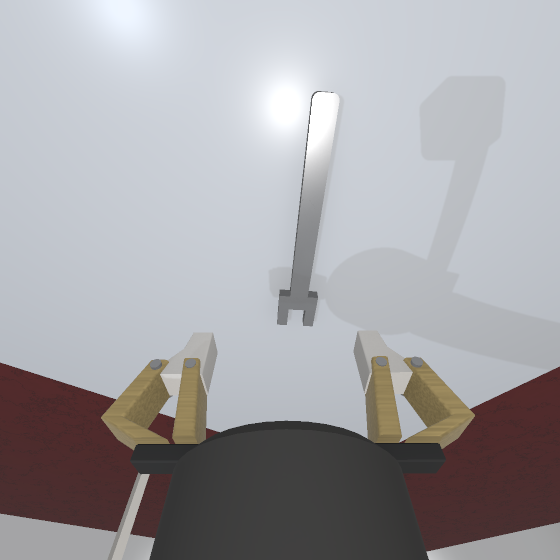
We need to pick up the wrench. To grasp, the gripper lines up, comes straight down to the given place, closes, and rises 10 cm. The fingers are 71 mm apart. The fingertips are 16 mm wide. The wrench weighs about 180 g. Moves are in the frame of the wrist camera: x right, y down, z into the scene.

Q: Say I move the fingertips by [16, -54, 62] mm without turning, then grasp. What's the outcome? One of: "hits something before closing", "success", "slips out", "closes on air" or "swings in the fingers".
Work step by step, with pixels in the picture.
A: Open fingertips: [256, 250] and [353, 249]
Their height above the table: 5 mm
Way in: clear.
The fingers overlap it by 3 mm from their tips.
Width at the pads: 15 mm
Once gripped, the pads press on it head-on.
Weight: about 180 g
Center of mass: [305, 246], 3 mm horizontally from the middle of where it's gripped
The pads can hold that.
Answer: success
